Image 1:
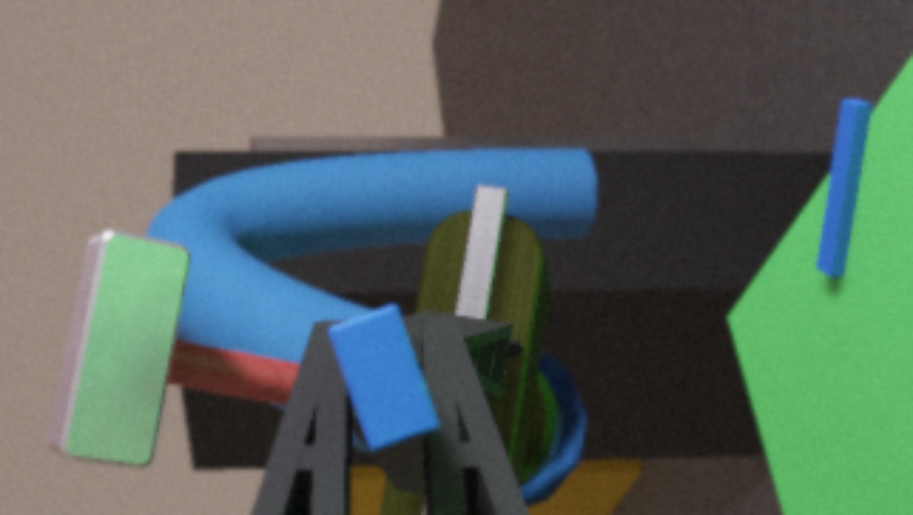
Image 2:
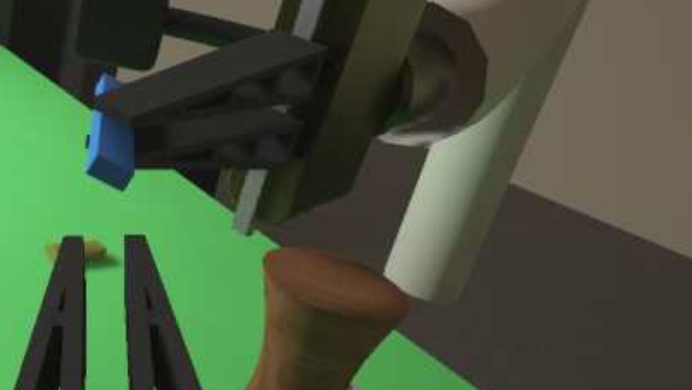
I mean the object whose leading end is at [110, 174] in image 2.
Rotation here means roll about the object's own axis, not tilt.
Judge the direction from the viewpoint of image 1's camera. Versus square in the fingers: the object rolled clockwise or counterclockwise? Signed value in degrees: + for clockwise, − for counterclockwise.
-18.5
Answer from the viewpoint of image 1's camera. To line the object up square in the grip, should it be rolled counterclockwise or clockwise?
Clockwise
